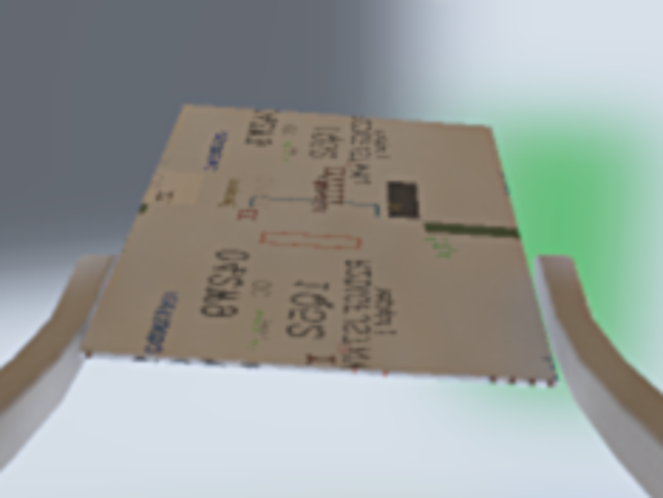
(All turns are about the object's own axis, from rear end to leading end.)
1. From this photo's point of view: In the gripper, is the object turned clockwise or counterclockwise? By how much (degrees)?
4.1° clockwise
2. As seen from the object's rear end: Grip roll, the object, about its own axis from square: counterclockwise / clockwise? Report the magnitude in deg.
4.1° clockwise
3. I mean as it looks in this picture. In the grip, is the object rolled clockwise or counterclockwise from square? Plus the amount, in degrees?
4.1° clockwise
